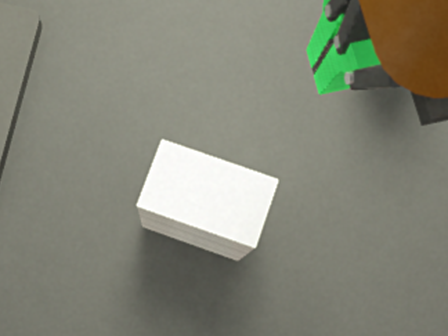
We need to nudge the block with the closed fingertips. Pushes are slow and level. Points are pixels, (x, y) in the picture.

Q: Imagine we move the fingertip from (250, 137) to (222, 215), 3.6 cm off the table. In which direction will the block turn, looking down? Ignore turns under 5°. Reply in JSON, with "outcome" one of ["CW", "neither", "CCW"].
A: {"outcome": "CW"}
